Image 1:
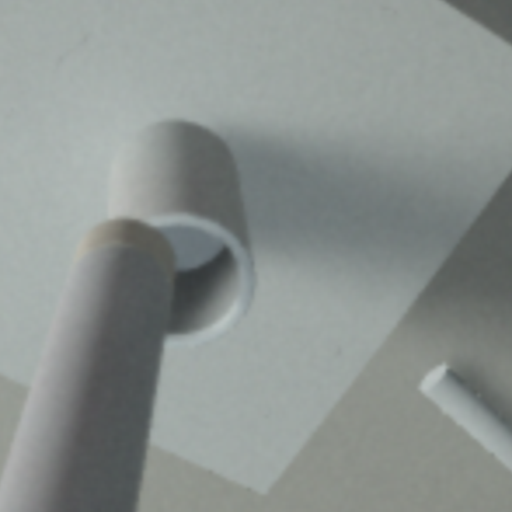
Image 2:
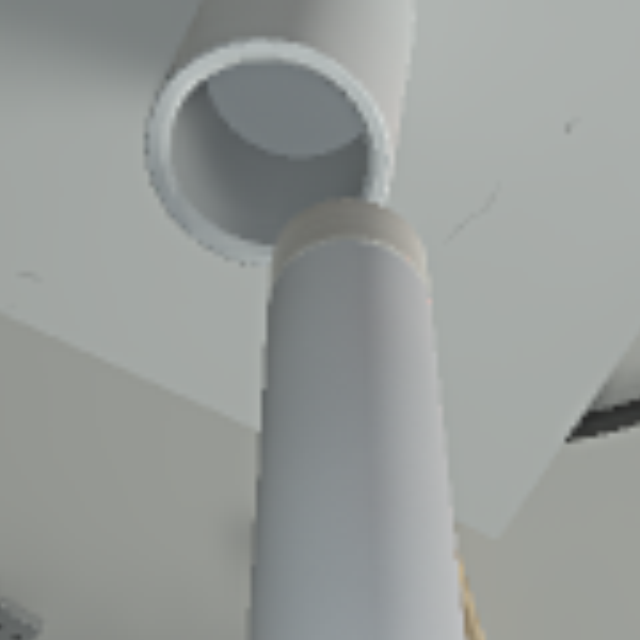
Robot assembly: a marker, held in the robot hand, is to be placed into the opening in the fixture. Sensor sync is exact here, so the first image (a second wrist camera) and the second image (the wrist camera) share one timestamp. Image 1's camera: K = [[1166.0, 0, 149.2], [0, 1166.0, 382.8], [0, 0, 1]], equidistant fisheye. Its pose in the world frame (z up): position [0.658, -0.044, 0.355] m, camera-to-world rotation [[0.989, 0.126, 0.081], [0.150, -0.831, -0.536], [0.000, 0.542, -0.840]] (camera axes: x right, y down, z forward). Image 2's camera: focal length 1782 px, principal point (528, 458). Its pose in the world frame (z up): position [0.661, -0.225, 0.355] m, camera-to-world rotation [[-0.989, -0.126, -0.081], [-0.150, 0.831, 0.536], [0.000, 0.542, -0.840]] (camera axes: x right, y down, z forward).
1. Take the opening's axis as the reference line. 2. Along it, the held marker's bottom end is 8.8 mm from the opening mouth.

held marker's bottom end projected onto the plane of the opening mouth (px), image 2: (355, 231)

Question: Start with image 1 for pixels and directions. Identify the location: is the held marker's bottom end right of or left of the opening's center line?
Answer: left
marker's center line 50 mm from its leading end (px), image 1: (85, 429)

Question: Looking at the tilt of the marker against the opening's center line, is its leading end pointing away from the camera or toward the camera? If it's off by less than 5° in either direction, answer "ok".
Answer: ok

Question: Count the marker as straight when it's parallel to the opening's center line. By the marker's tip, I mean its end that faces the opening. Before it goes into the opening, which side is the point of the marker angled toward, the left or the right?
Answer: It's angled toward the right.
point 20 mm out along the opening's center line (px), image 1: (181, 339)

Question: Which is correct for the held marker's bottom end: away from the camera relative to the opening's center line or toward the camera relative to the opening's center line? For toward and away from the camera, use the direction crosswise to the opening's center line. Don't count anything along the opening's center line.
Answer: toward

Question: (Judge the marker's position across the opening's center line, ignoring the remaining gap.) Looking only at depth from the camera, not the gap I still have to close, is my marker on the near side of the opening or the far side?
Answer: It's on the near side.
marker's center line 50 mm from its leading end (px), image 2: (354, 523)
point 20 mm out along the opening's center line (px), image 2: (244, 236)
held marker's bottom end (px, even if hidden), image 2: (348, 266)
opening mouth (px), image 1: (179, 283)
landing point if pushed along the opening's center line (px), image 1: (127, 238)
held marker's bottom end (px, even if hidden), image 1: (126, 261)
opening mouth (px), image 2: (268, 158)
